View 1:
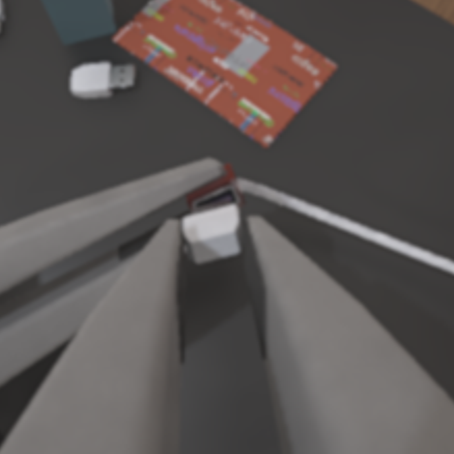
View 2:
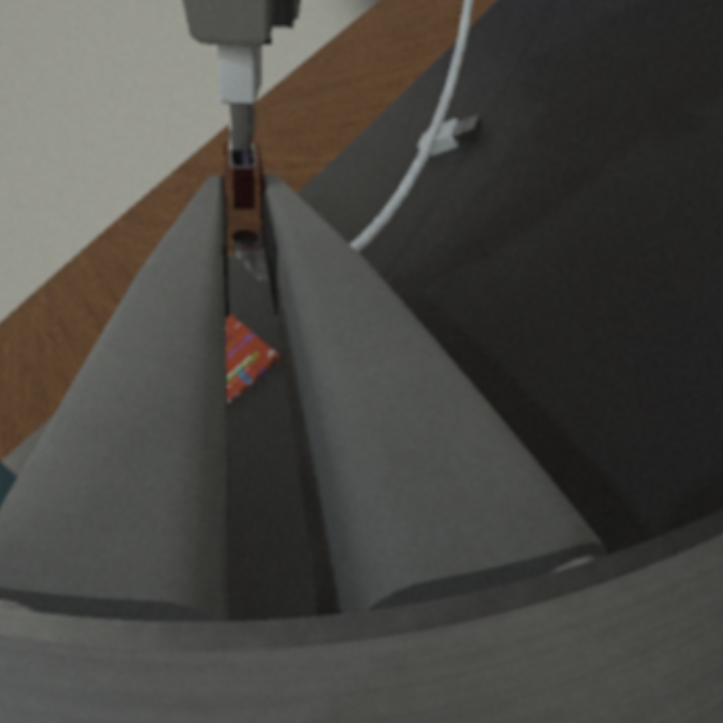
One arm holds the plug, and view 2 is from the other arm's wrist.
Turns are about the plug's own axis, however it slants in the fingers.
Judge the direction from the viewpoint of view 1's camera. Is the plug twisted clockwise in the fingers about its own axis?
no
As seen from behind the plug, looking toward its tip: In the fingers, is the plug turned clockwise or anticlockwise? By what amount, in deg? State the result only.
anticlockwise, 13°
